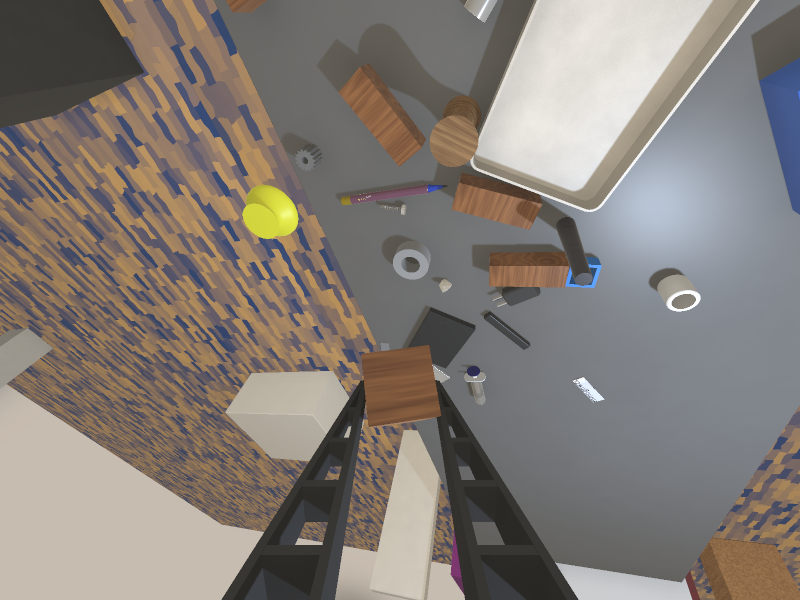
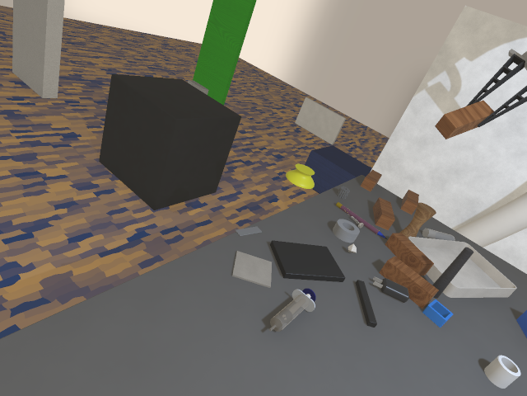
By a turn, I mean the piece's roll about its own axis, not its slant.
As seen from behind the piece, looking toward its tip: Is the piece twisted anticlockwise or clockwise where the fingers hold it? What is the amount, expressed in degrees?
Anticlockwise, 8°
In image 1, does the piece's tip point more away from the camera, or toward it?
Away
